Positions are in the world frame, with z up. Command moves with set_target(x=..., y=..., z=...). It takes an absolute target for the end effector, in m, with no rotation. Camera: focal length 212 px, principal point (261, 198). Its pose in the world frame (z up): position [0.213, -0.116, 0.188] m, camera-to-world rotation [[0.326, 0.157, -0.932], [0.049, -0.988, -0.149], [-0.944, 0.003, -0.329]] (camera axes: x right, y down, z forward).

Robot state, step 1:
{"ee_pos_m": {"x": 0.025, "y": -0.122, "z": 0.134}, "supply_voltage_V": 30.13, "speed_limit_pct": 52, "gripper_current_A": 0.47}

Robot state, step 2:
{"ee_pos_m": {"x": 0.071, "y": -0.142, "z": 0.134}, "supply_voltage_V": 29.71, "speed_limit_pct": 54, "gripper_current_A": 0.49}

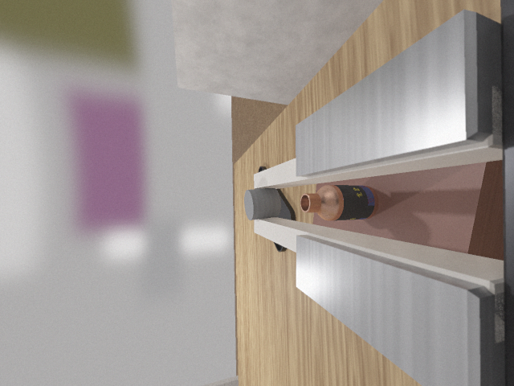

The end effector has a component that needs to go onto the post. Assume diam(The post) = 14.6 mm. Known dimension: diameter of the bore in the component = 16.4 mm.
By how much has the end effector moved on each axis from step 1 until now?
{"x": 0.046, "y": -0.020, "z": 0.000}
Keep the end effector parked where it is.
set_target(x=0.071, y=-0.142, z=0.134)
